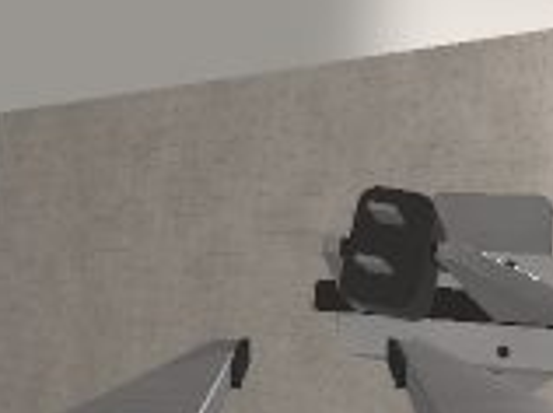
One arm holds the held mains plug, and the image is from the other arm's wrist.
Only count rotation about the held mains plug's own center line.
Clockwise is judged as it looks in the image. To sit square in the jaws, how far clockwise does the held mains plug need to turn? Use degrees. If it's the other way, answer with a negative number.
-7

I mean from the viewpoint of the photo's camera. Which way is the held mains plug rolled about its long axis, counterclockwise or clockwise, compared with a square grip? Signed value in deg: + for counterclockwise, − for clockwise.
-7
